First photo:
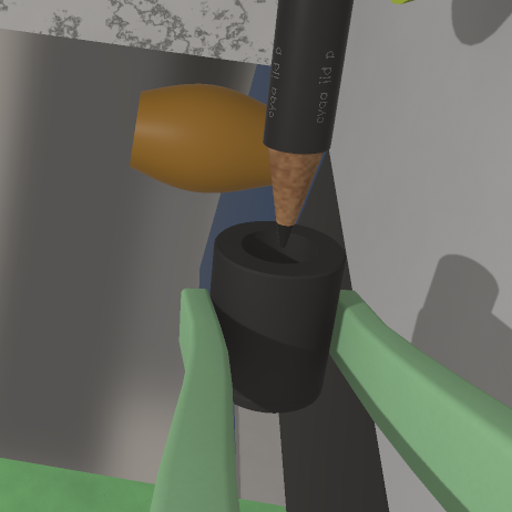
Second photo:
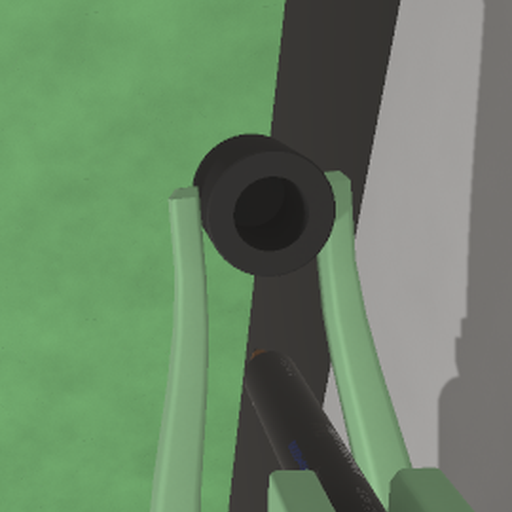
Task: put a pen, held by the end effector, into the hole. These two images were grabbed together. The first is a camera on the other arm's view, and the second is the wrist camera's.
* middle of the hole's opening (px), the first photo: x=278, y=246
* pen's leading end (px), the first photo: x=282, y=246
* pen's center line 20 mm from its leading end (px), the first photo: x=299, y=118
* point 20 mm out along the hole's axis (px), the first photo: x=292, y=146
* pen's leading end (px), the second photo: x=256, y=350
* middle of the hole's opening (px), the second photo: x=271, y=214
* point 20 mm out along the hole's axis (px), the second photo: x=290, y=233
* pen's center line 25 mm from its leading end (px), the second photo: x=278, y=392
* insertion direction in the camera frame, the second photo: [0.03, -0.30, 0.95]
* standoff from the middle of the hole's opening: 11 mm
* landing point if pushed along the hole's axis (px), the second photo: x=247, y=334
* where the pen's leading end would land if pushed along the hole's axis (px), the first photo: x=274, y=310

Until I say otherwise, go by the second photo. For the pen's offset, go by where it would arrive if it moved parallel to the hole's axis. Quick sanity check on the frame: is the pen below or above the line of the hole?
Below

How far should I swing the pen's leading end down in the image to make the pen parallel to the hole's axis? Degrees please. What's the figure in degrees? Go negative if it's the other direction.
0

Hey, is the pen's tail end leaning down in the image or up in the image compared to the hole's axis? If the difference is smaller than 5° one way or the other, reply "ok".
ok
